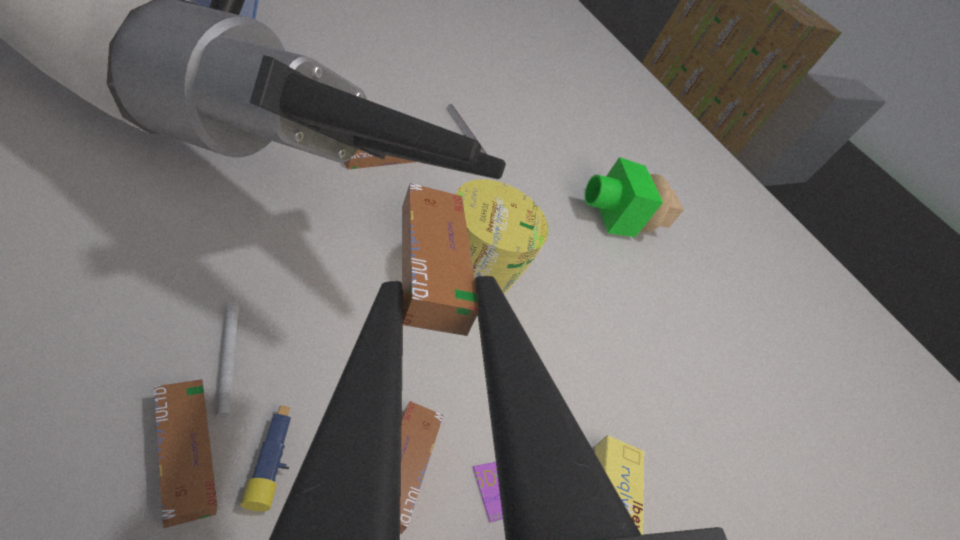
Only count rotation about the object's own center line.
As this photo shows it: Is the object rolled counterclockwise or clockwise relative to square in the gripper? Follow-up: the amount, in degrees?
20° clockwise

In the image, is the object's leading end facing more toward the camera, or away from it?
away

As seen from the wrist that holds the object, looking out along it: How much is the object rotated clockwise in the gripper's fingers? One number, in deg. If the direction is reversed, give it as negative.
20

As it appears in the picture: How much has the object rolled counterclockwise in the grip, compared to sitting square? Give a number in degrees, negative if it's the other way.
-20
